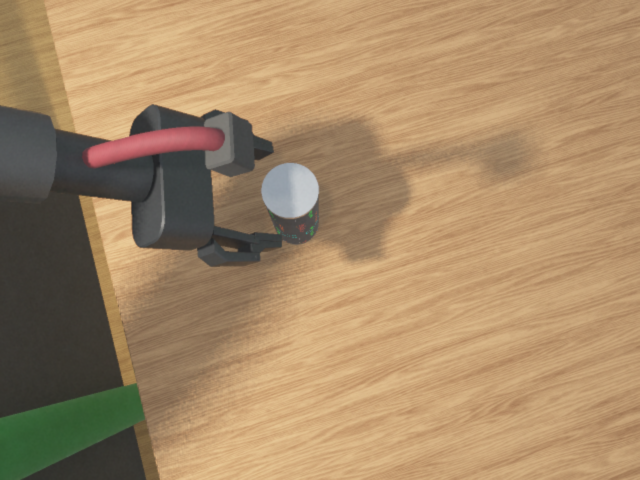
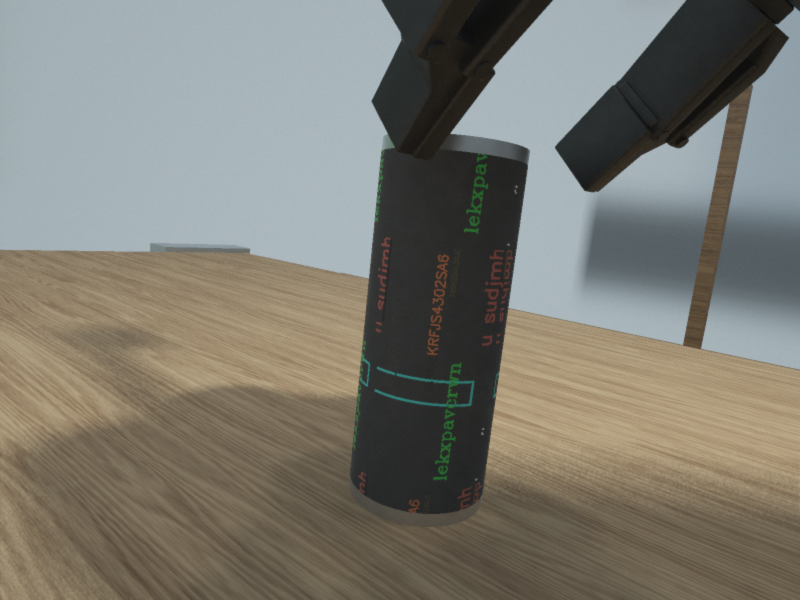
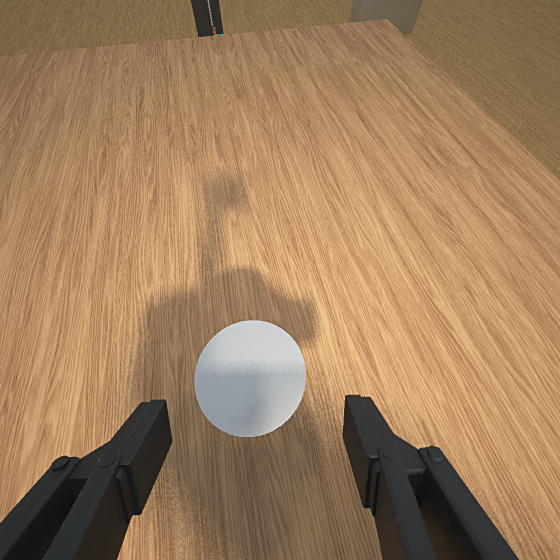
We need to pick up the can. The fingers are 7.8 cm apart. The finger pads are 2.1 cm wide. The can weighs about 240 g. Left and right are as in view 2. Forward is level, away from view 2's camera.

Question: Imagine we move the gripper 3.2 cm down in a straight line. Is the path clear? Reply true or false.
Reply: true
